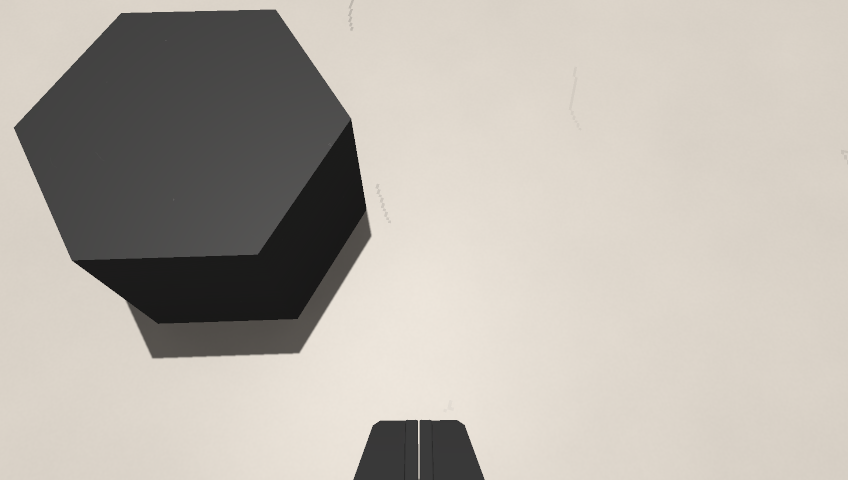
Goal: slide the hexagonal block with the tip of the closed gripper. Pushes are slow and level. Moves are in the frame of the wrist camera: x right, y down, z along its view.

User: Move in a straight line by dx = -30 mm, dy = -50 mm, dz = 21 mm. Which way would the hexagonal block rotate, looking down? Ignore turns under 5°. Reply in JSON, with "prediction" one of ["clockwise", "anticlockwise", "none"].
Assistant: {"prediction": "anticlockwise"}

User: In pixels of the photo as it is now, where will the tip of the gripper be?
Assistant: [284, 173]

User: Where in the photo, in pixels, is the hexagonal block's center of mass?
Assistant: [214, 174]
